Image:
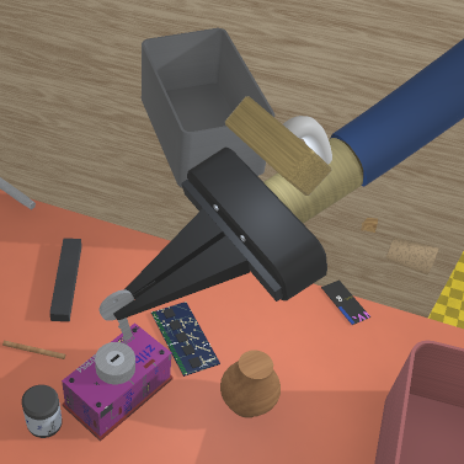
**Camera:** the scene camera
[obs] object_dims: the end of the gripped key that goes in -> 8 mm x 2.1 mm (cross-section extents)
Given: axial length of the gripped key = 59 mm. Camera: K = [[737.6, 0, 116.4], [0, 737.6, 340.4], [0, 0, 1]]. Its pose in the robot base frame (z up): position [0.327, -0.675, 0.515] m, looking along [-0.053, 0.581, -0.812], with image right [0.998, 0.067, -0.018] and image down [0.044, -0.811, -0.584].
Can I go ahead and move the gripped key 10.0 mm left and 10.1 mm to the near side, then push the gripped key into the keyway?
Not yet. Swing the gripped key's tail end 9.7° right and 4.0° to the far side, pivoting on its lower end. Turn it 15.9° counterclockwise, as seen from its tail end. Then make that move, and guide it straight in.
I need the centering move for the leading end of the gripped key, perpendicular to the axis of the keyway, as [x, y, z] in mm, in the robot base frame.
[-9.1, -10.9, 0.0]
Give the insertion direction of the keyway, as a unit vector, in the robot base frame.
[0.00, 0.00, -1.00]
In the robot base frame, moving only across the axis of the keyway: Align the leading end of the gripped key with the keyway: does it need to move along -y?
Yes
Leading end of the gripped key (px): (127, 338)
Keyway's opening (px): (115, 358)
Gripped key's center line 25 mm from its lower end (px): (121, 321)
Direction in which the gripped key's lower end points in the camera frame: [0.18, 0.51, 0.84]
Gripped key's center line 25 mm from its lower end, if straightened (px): (127, 318)
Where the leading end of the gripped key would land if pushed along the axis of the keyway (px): (127, 347)
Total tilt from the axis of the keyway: 10.5°
